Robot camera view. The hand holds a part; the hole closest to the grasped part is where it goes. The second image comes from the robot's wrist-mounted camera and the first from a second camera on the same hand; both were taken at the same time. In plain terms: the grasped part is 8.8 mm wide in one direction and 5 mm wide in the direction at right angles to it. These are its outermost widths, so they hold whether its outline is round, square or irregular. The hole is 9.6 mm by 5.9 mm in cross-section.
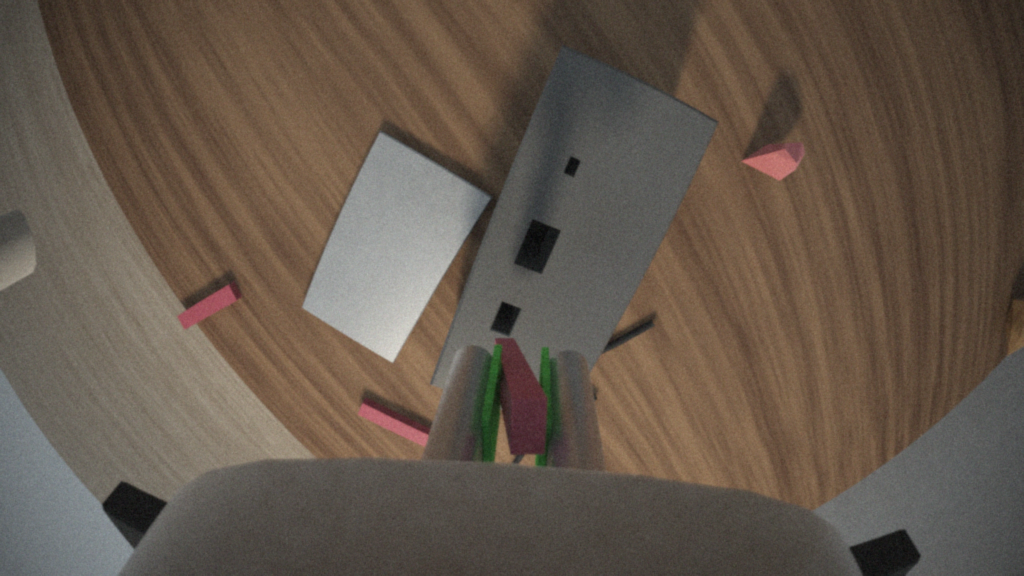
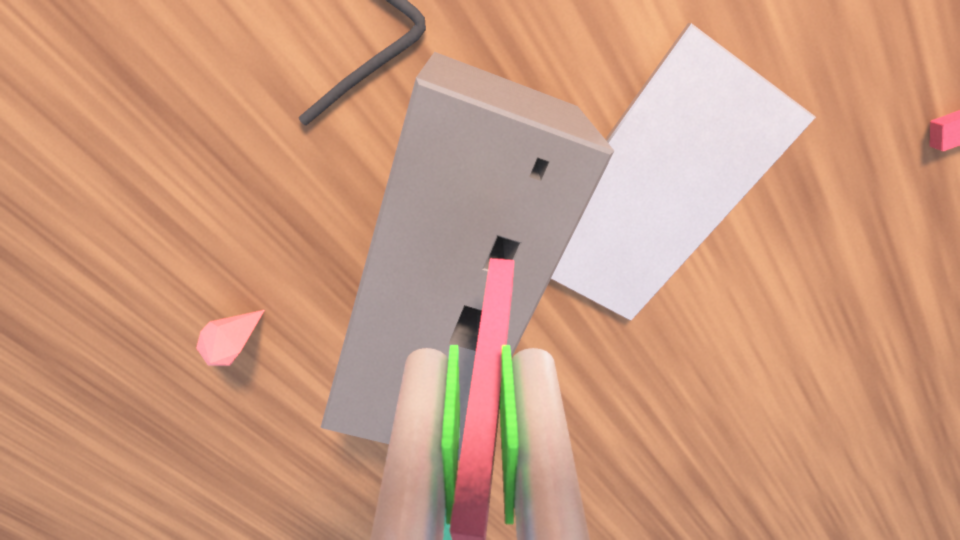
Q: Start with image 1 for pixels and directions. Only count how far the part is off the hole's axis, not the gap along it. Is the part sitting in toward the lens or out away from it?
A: out

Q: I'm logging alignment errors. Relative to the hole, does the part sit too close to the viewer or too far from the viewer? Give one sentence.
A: It sits too far from the viewer.

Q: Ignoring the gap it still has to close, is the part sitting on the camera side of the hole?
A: No

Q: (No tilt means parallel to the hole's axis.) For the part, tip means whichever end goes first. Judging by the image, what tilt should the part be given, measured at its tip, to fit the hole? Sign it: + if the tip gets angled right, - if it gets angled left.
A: 5°

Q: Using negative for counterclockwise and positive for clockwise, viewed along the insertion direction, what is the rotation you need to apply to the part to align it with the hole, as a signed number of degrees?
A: +20°

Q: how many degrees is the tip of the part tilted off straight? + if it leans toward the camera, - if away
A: -21°

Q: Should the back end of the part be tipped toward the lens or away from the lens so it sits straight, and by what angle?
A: Away from the lens, 21°

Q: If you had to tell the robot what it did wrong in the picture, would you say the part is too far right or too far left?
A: I'd say it's too far right.

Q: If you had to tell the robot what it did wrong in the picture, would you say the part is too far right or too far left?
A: I'd say it's too far right.
